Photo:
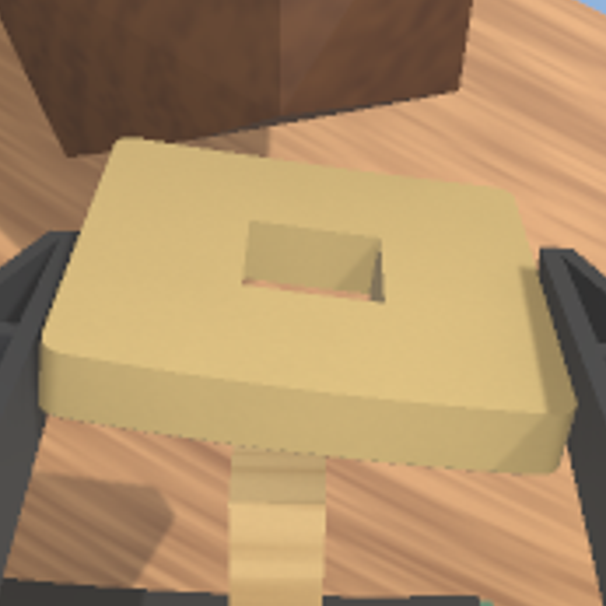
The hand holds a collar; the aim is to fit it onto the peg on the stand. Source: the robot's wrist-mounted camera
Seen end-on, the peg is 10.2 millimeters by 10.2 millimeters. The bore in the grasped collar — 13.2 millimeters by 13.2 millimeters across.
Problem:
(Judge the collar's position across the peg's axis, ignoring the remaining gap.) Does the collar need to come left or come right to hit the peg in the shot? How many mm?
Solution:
Left, 2 mm
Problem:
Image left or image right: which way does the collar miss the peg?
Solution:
Image right
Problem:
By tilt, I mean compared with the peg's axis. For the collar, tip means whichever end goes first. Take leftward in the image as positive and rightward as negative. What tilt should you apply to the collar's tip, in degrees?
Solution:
-6°
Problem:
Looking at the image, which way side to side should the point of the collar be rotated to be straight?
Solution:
Right
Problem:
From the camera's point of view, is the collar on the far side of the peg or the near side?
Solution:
The near side
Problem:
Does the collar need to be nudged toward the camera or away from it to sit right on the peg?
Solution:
Away from it
